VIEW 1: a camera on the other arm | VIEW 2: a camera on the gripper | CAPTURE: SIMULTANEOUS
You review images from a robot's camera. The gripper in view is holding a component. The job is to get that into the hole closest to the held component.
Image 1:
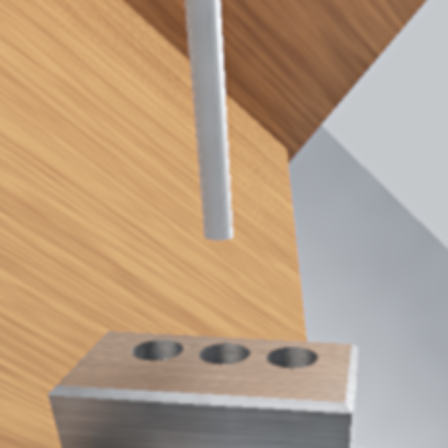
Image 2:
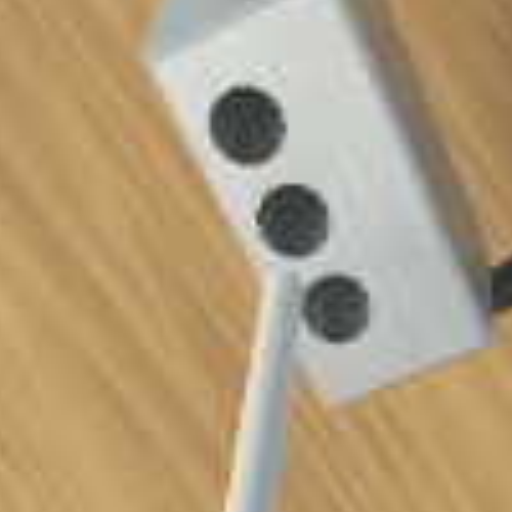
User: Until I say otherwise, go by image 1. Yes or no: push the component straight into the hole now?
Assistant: Yes. It's lined up and straight, so push it straight in.
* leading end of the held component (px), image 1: (218, 236)
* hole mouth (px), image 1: (224, 353)
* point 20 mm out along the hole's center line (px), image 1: (217, 257)
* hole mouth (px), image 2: (293, 221)
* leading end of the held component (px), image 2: (284, 288)
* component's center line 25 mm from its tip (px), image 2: (270, 377)
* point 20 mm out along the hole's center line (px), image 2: (284, 281)
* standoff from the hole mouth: 24 mm
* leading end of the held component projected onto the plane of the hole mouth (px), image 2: (295, 216)
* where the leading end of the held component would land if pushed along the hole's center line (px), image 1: (226, 354)
